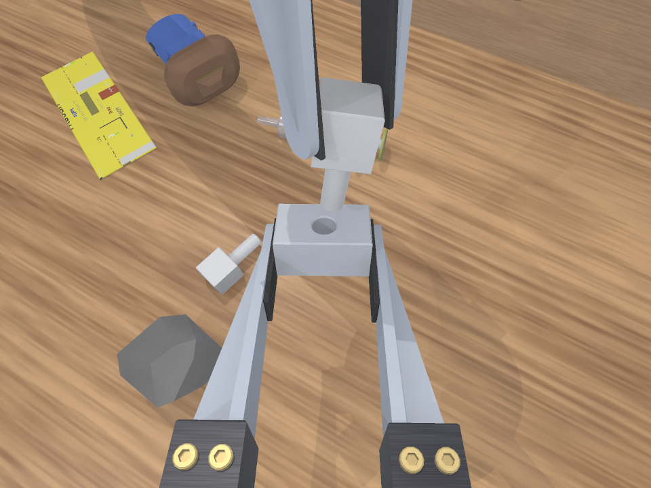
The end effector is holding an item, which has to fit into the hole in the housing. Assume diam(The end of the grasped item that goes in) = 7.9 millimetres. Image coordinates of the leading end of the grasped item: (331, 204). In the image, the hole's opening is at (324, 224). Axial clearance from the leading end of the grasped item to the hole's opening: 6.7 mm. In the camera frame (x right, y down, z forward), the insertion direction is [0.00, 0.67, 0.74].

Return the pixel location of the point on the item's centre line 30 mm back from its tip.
(345, 126)

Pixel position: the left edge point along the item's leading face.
(321, 203)

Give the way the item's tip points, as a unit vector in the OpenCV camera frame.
[-0.12, 0.63, 0.77]

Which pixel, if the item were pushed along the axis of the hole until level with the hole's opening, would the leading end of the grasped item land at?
(331, 219)

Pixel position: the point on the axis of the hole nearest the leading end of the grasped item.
(324, 210)

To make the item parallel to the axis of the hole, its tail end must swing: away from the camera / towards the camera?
away

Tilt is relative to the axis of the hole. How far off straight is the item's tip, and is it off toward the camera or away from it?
3°, away from the camera

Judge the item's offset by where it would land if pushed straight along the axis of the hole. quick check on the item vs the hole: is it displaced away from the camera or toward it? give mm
away from the camera, 2.9 mm

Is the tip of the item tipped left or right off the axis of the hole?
left

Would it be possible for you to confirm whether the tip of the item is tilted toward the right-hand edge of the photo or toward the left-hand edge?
It is tilted toward the left-hand edge.
